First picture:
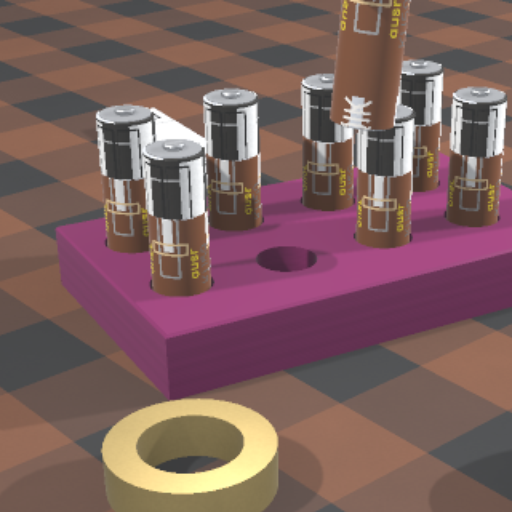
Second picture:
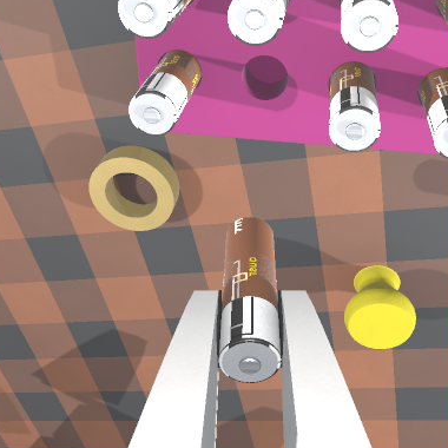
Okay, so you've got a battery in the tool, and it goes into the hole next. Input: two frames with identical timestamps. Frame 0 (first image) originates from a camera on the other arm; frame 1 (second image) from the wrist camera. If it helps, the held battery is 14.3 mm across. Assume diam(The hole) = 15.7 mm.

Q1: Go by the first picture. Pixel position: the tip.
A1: [362, 123]

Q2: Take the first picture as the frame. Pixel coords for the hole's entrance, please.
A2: [286, 258]

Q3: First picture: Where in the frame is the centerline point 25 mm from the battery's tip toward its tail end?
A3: [375, 5]

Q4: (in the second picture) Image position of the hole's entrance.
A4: [264, 78]

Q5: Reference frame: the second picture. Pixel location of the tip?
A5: [249, 236]

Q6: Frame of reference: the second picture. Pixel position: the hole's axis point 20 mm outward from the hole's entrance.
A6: [257, 102]

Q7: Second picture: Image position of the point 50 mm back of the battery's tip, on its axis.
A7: [249, 363]

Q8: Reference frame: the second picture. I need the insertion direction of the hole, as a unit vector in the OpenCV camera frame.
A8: [0.13, -0.56, 0.82]

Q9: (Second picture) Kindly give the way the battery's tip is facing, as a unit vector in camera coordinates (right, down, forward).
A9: [0.00, -0.54, 0.84]

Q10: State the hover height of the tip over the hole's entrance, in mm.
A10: 45.0 mm

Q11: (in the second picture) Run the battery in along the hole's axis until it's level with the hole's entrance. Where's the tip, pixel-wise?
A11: [265, 163]

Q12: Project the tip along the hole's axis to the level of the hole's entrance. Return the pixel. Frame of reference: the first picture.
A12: [358, 307]

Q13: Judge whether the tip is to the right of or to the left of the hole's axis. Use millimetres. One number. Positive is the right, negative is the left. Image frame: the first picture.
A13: 17.7

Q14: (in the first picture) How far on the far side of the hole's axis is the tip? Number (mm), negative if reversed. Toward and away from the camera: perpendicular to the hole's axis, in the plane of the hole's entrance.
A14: -27.4

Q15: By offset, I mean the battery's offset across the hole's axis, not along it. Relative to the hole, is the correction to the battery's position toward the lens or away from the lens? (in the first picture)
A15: Away from the lens

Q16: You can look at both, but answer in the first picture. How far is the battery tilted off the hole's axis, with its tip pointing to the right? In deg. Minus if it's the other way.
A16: -6

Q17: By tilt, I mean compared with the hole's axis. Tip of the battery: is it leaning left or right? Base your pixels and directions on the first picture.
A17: Left.

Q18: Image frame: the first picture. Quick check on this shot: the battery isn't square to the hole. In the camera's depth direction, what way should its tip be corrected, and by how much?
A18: Away from the camera, 5°

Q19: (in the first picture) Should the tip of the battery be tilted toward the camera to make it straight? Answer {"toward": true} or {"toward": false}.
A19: {"toward": false}
